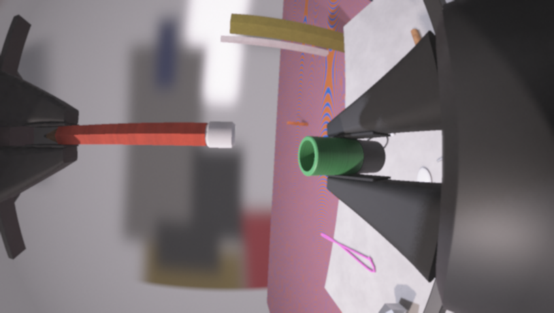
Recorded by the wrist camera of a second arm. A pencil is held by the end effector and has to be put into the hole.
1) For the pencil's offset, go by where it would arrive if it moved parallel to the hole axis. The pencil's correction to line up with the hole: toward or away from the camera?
Away

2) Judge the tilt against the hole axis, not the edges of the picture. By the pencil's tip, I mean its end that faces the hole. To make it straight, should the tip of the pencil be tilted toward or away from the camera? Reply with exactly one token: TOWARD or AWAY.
AWAY

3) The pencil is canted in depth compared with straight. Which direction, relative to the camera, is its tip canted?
Toward the camera

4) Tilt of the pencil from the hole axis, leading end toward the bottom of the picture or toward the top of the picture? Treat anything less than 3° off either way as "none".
none

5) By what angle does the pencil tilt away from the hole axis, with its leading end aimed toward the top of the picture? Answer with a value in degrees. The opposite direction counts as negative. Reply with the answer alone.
0

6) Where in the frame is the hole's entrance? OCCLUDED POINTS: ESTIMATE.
(306, 155)

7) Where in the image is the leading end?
(235, 134)

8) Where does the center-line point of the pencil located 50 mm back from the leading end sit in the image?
(107, 134)

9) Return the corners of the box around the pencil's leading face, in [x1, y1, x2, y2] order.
[234, 124, 235, 144]

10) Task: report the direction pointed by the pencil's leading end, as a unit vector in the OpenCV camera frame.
[0.99, 0.02, 0.17]

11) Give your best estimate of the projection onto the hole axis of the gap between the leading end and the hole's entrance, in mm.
29 mm

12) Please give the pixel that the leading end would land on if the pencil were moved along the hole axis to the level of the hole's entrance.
(312, 138)

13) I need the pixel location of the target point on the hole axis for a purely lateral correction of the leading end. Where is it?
(232, 154)
